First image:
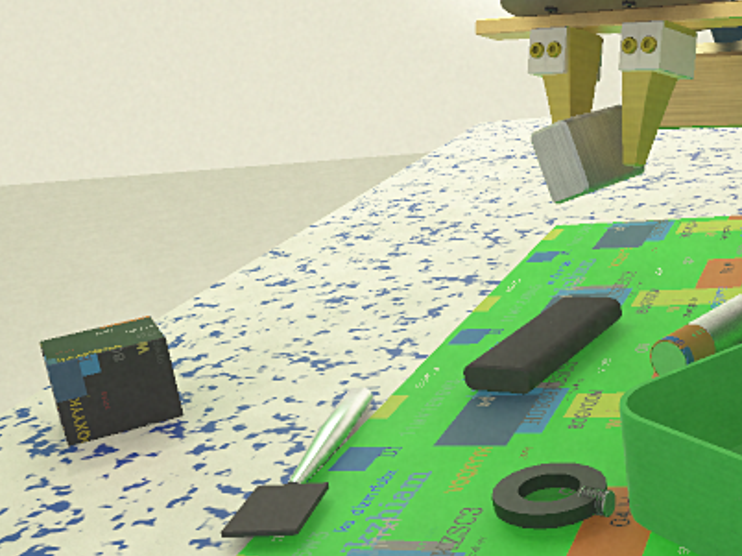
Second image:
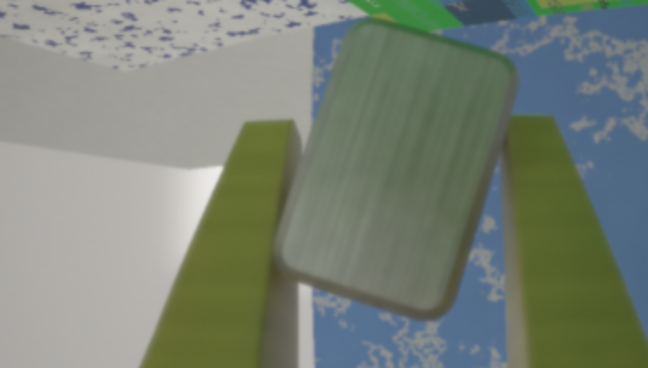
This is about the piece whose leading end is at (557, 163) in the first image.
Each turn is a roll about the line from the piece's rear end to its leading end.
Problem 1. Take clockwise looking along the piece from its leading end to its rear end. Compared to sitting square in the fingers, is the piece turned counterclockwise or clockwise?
Counterclockwise
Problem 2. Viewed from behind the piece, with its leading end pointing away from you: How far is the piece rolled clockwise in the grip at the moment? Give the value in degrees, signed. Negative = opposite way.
18
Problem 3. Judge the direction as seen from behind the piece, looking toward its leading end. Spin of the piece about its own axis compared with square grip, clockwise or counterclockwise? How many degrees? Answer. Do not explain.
18° clockwise
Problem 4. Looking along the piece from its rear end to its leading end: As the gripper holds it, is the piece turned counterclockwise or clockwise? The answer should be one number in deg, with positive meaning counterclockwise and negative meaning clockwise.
-18
